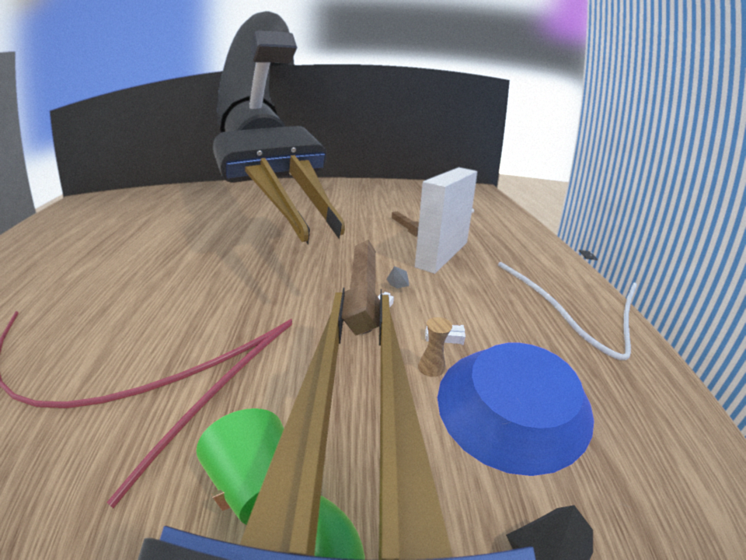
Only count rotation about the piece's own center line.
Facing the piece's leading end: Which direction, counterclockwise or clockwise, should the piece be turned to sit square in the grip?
Counterclockwise
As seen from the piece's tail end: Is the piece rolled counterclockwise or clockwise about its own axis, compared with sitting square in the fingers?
Counterclockwise
